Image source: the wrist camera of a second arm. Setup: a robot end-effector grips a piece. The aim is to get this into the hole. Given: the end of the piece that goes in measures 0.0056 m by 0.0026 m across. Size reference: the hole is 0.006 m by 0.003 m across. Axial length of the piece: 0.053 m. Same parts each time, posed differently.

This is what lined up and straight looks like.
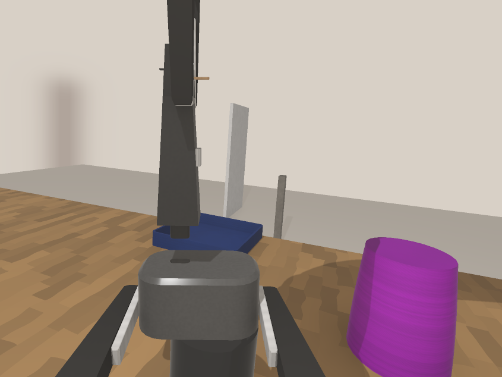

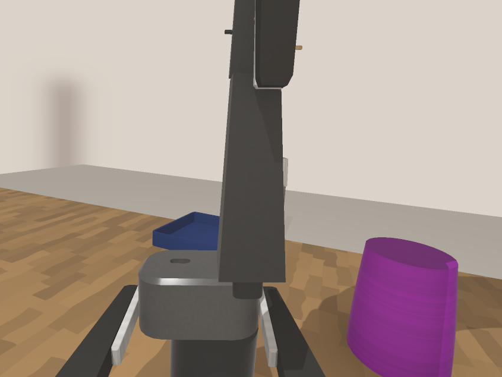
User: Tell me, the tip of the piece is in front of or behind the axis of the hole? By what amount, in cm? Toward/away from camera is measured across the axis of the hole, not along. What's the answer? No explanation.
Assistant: In front, 3.2 cm
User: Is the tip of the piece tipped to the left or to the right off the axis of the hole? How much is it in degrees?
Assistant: Left, 1°
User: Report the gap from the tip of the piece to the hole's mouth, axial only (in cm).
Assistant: 0.8 cm

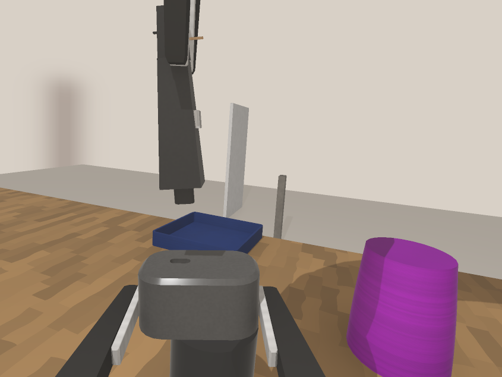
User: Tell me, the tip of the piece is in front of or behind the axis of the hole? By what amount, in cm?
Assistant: 0.0 cm
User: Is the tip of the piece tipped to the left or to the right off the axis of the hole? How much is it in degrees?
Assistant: Right, 4°
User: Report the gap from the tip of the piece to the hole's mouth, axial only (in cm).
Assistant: 1.7 cm

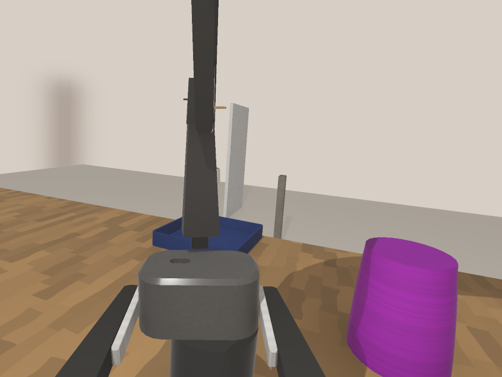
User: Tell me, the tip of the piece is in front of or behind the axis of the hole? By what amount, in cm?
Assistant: Behind, 0.9 cm
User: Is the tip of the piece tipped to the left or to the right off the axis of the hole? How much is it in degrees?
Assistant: 0°
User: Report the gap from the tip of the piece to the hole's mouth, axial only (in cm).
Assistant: 0.0 cm

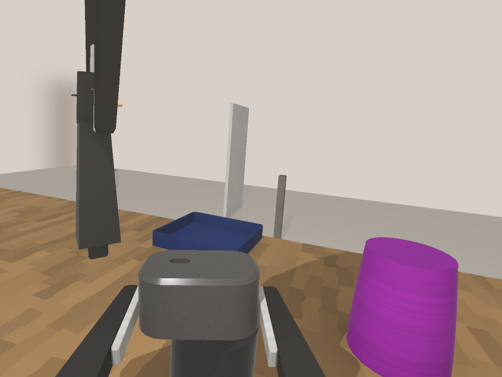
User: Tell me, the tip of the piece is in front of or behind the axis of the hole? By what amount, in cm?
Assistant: Behind, 0.8 cm
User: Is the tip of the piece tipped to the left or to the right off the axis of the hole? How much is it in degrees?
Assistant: 0°
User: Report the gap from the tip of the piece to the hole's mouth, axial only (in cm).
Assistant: 0.0 cm

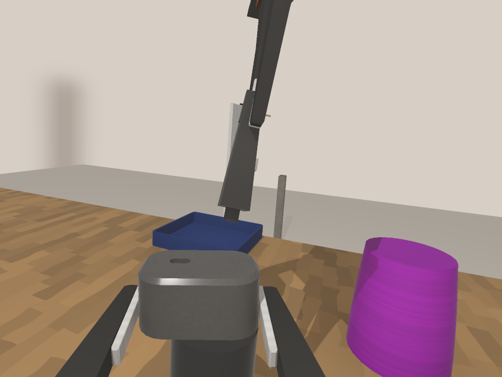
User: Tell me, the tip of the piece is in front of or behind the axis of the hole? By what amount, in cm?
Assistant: Behind, 2.6 cm
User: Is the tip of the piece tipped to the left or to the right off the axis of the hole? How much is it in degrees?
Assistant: Left, 11°
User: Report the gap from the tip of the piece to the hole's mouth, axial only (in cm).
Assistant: 0.3 cm

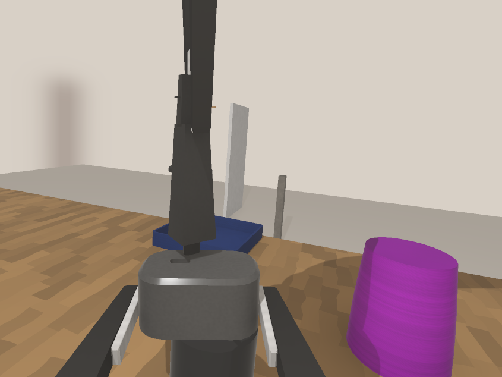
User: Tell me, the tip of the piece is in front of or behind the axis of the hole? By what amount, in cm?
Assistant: Behind, 0.5 cm
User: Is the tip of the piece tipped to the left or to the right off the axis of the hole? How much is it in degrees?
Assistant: 0°
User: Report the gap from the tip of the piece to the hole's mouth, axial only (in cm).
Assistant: 0.0 cm

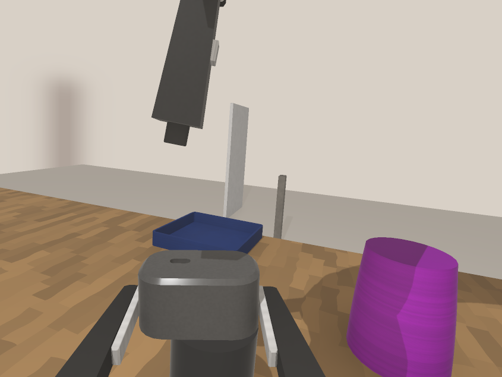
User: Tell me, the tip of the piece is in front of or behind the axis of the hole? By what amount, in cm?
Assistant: In front, 1.0 cm
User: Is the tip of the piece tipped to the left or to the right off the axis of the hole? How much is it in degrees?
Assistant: Left, 11°
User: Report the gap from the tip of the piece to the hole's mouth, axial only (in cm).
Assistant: 3.4 cm
